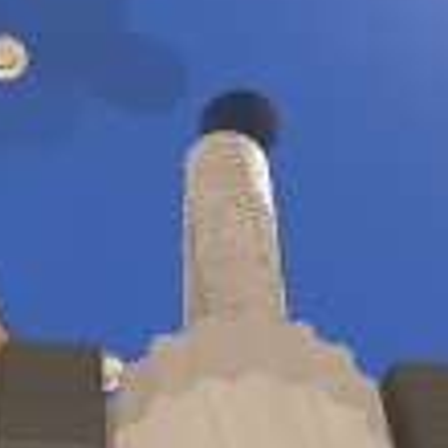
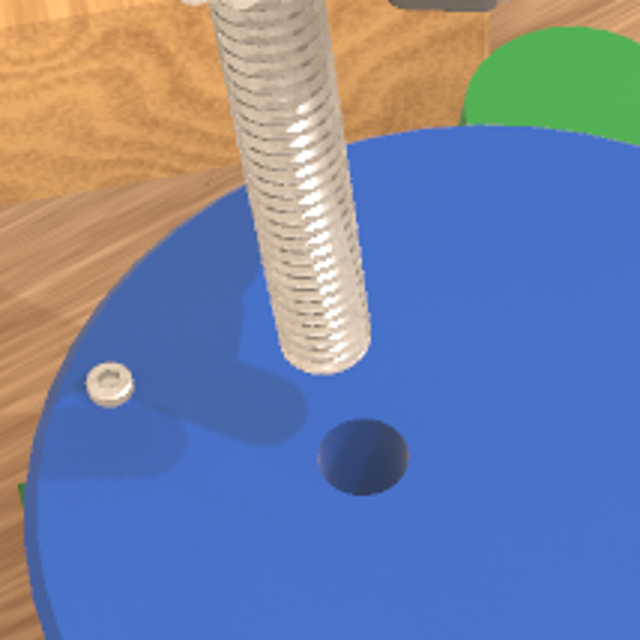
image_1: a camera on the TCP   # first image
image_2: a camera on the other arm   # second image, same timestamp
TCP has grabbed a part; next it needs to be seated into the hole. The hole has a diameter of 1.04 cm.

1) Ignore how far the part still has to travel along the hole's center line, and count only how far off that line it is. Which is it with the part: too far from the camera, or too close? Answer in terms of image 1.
Too close to the camera, 3.5 mm.

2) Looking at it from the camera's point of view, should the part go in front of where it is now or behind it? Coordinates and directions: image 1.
behind

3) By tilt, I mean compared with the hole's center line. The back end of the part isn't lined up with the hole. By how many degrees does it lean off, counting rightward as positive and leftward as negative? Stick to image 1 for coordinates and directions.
-3°

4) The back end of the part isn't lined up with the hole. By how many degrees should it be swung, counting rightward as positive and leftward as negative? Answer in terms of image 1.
+3°

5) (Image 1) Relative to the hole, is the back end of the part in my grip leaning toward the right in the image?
No

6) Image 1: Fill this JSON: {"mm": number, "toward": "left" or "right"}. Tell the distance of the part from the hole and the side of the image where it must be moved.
{"mm": 2.6, "toward": "right"}

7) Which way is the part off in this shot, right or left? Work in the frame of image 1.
It's off to the left.

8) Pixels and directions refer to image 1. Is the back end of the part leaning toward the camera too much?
Yes

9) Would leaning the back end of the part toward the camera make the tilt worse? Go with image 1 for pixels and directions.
Yes
